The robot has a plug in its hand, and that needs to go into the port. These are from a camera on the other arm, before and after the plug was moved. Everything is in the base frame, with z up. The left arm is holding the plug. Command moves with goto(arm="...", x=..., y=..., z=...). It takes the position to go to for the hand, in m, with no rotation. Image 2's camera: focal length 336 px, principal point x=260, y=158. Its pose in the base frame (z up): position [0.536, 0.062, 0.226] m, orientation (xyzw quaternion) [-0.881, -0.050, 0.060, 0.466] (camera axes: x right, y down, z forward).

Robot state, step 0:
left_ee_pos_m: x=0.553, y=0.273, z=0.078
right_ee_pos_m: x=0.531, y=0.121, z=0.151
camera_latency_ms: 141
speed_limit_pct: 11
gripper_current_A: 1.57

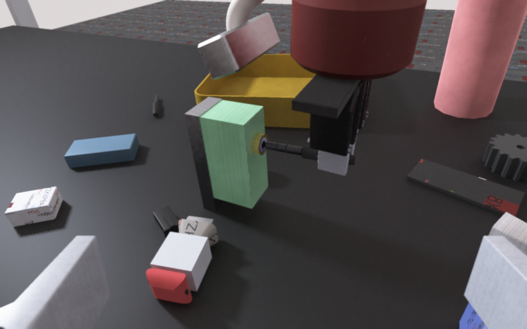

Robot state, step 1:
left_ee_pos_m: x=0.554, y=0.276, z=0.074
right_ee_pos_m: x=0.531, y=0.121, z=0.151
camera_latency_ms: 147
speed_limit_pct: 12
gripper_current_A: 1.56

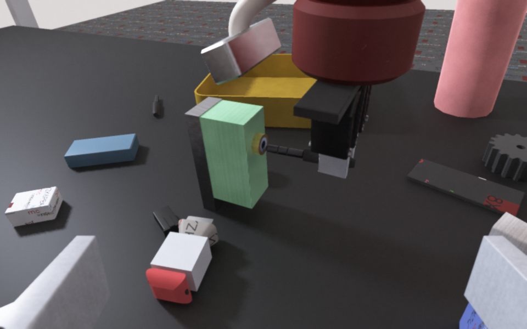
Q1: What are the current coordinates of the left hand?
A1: x=0.554, y=0.276, z=0.074
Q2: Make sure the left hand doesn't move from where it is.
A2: goto(arm="left", x=0.554, y=0.276, z=0.074)
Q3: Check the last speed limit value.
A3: 12%
